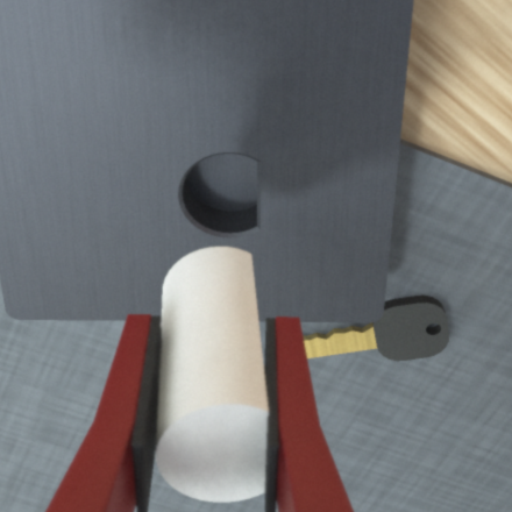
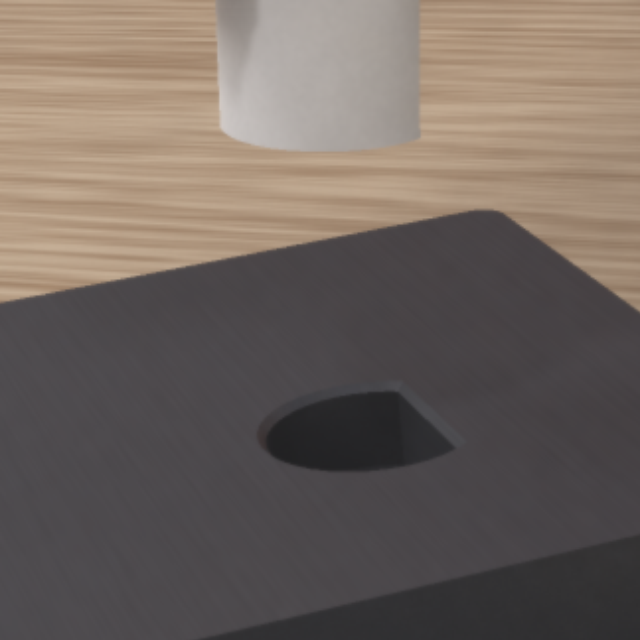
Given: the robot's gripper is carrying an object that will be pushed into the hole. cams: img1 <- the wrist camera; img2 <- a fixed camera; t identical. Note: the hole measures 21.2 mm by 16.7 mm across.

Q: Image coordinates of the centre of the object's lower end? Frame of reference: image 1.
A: (218, 291)

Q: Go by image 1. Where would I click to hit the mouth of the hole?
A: (229, 196)

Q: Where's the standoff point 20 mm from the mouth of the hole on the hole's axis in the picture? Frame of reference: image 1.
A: (226, 253)

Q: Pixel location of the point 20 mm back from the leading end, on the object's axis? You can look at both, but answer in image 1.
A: (222, 372)

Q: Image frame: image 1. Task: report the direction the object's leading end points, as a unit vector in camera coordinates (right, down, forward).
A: [-0.06, -0.45, 0.89]

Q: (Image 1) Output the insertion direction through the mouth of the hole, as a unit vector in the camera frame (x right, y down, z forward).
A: [0.01, -0.45, 0.89]

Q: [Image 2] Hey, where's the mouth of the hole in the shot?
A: (369, 424)

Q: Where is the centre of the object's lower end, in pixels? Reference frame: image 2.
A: (330, 121)

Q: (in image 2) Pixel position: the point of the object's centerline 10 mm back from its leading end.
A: (328, 16)

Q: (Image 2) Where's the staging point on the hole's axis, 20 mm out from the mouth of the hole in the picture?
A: (352, 235)

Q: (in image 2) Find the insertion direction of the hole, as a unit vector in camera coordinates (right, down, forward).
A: [0.08, 0.89, 0.45]

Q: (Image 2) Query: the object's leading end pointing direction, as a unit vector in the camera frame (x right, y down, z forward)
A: [0.01, 0.90, 0.43]

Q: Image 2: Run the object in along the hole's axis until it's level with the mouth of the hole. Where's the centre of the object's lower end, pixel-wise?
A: (359, 426)

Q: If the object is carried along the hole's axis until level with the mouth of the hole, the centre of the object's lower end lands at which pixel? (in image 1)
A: (224, 195)

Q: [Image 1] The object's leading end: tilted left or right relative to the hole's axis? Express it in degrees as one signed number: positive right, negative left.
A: -4

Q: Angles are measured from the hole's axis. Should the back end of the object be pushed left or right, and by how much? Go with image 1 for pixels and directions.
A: Left, 4°

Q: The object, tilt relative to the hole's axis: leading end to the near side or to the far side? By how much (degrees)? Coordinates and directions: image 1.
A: 0°
